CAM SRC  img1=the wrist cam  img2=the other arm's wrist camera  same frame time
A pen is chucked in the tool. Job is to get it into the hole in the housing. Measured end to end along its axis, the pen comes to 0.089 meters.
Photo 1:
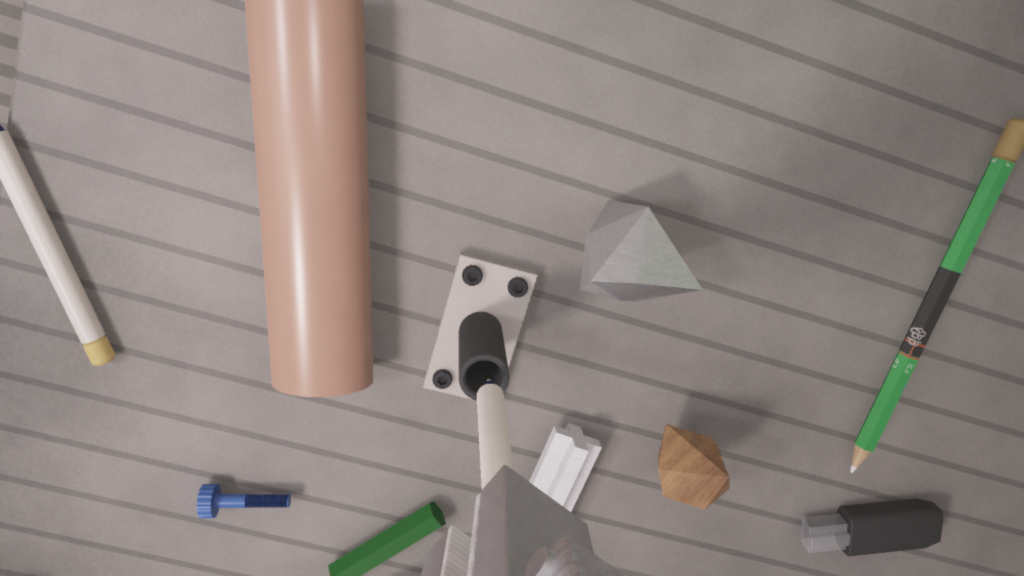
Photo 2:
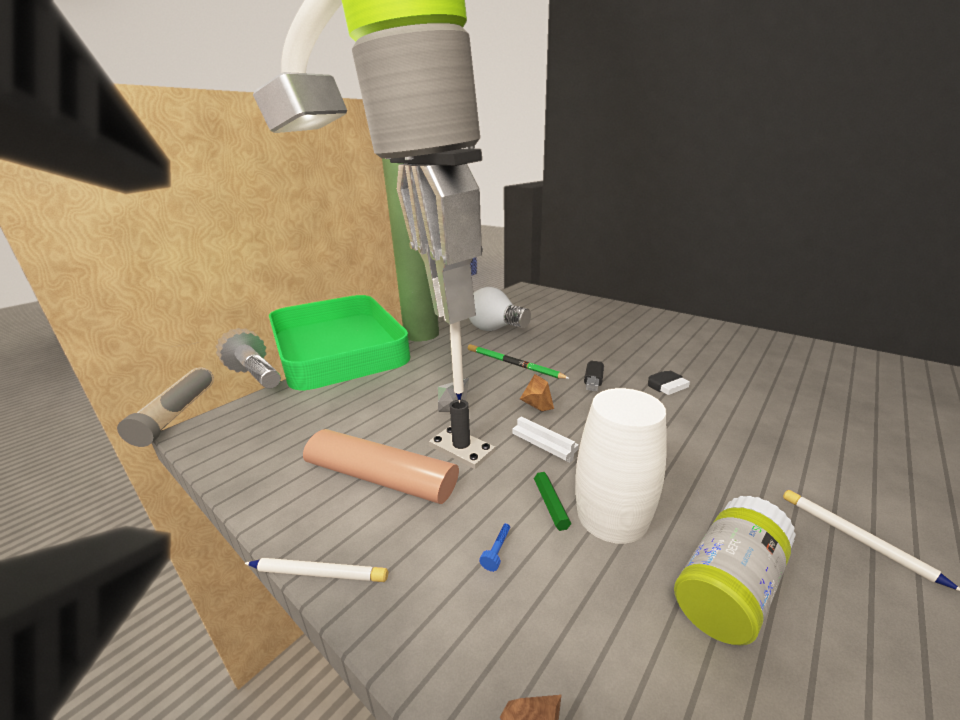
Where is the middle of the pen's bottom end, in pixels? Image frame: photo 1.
(488,380)

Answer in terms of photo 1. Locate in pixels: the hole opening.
(484,378)

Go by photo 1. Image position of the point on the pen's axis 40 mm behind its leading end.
(495,450)

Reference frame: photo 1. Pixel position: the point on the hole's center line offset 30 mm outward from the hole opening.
(488,428)

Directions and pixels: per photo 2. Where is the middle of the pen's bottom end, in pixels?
(459,402)

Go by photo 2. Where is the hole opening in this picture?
(459,404)

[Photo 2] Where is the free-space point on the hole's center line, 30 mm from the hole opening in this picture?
(457,370)

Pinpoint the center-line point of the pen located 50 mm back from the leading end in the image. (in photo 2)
(456,344)

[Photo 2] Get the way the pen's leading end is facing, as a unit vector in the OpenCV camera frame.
[0.03, 0.89, 0.45]

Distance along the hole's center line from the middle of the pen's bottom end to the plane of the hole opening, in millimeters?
1.4 mm

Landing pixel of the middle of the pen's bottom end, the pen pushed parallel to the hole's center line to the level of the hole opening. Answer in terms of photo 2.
(459,403)

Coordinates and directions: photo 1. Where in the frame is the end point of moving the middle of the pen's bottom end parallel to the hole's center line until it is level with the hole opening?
(488,378)

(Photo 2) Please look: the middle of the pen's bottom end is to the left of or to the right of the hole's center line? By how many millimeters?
Right, 0.5 mm

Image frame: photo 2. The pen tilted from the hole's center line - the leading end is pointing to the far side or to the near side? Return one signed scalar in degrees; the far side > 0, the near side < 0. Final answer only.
0
